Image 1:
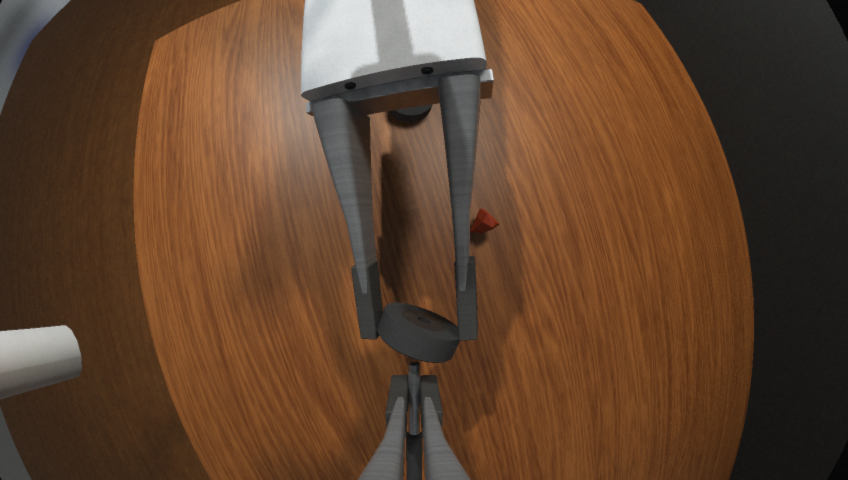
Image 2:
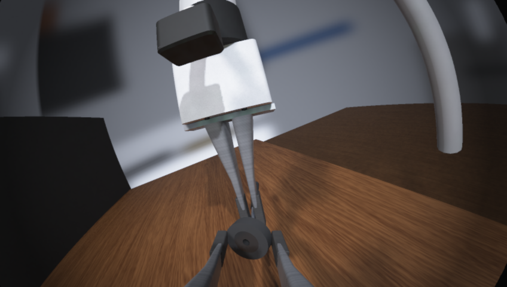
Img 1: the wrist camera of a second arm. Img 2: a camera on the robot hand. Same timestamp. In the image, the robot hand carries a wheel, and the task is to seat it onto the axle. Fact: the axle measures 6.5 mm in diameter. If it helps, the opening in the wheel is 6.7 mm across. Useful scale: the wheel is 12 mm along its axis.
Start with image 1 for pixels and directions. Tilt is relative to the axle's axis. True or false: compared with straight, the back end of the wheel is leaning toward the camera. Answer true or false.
true

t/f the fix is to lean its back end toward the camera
false

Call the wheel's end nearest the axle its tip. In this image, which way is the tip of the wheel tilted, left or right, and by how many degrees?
Left, 20 degrees
